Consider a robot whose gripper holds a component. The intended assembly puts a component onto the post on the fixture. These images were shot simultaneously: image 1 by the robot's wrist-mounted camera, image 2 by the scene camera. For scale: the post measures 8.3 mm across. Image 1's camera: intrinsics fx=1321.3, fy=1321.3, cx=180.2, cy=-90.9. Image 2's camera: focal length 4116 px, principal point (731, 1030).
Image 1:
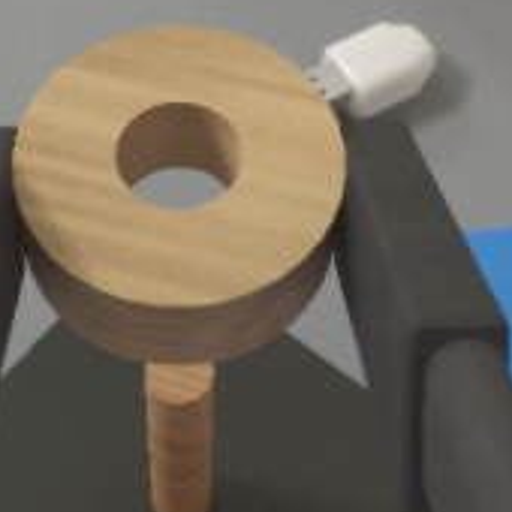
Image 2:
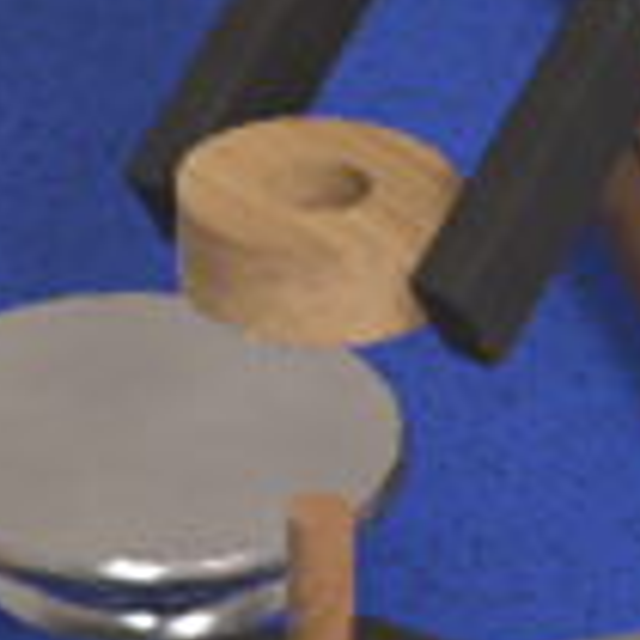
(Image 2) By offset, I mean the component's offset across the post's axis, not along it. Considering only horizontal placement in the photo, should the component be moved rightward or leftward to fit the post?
It should be moved rightward.
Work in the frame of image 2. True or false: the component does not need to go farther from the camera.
False
